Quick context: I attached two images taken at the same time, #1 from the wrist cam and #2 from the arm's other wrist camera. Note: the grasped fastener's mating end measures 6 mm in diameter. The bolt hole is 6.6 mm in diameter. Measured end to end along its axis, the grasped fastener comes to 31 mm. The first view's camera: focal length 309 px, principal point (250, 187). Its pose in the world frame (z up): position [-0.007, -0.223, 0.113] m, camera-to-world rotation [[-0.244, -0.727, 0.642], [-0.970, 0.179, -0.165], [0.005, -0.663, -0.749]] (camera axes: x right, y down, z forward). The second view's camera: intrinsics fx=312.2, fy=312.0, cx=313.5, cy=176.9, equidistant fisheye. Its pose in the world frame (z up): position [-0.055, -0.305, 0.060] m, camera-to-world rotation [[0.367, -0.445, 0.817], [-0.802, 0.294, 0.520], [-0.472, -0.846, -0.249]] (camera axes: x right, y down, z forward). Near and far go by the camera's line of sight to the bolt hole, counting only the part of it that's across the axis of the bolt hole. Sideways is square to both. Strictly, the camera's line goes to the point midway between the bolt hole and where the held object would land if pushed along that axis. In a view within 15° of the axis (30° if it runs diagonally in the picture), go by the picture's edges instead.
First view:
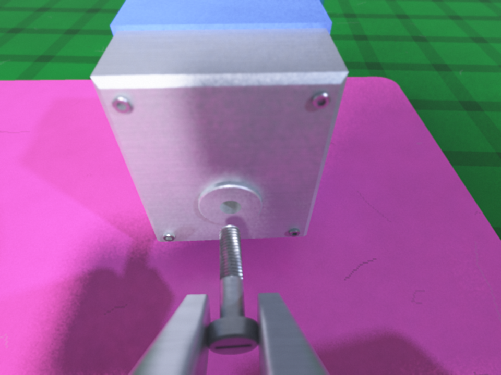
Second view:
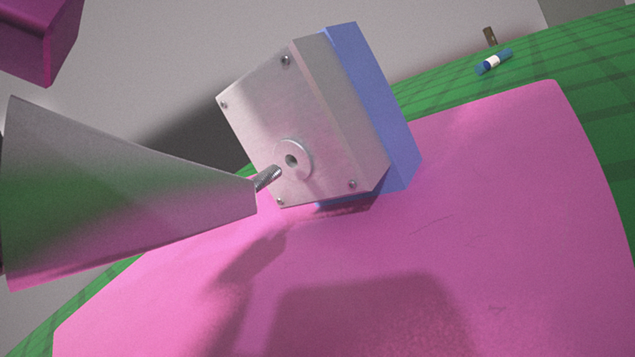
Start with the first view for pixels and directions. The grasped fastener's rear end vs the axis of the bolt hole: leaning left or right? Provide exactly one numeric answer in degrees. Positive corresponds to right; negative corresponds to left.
1.4
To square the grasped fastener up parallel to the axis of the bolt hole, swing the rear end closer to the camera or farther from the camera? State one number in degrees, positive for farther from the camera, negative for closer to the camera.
3.9
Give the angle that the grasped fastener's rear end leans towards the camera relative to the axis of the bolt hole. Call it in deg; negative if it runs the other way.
3.9
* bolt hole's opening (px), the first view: (230, 207)
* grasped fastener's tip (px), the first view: (229, 231)
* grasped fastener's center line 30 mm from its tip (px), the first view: (233, 342)
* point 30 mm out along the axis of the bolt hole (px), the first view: (230, 305)
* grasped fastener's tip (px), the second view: (276, 170)
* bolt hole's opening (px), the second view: (291, 161)
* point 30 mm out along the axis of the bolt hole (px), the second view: (243, 200)
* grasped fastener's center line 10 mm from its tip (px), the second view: (260, 181)
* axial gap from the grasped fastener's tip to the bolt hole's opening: 9.2 mm
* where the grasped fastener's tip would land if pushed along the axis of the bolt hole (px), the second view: (289, 159)
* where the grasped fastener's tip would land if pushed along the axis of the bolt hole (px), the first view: (229, 205)
